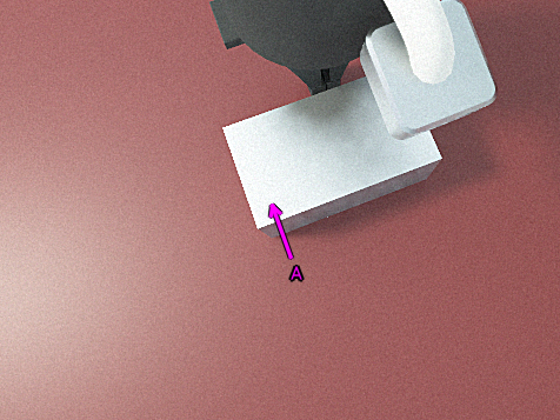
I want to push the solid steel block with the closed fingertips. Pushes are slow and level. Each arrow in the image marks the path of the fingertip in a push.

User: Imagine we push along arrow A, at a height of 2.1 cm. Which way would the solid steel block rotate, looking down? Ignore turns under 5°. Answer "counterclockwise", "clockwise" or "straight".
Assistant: clockwise
